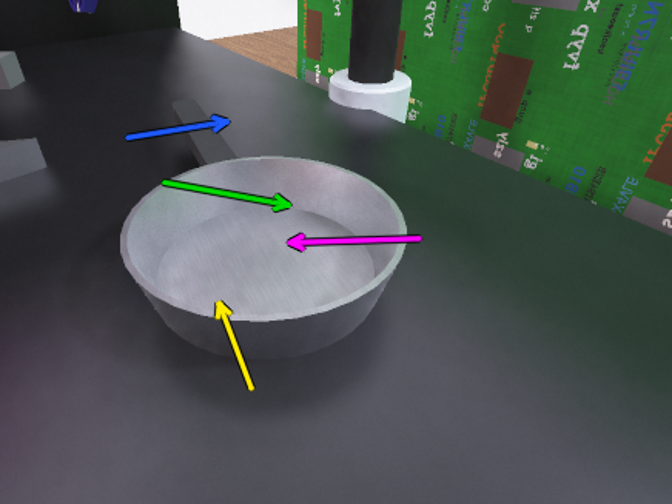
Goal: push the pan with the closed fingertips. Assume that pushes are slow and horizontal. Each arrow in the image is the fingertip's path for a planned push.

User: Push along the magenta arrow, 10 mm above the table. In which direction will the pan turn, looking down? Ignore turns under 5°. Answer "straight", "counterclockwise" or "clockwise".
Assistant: straight
